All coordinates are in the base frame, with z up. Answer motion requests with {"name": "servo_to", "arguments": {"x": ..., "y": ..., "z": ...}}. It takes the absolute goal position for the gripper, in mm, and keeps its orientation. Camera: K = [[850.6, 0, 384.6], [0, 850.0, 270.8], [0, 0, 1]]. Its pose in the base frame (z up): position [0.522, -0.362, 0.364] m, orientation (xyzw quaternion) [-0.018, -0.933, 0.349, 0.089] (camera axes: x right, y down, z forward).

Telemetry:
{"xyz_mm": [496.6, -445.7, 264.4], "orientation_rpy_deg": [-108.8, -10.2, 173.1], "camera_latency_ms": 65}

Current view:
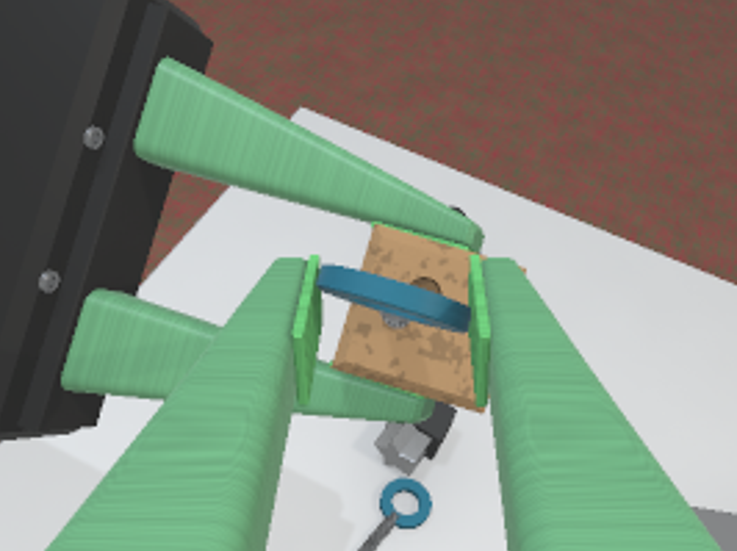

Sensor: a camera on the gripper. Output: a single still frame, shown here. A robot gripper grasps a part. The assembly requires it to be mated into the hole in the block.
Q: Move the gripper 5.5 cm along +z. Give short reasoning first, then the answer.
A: Now at [496.6, -445.7, 264.4]
Move by [0.0, 0.0, 55.0]
x: 496.6 + 0.0 = 496.6
y: -445.7 + 0.0 = -445.7
z: 264.4 + 55.0 = 319.4
Answer: {"name": "servo_to", "arguments": {"x": 496.6, "y": -445.7, "z": 319.4}}
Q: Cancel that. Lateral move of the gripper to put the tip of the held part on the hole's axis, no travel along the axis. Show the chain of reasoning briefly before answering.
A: Now at [496.6, -445.7, 264.4]
Move by [-4.8, -2.2, 3.1]
x: 496.6 - 4.8 = 491.8
y: -445.7 - 2.2 = -447.9
z: 264.4 + 3.1 = 267.5
Answer: {"name": "servo_to", "arguments": {"x": 491.8, "y": -447.9, "z": 267.5}}
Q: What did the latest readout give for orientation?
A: [-108.8, -10.2, 173.1]
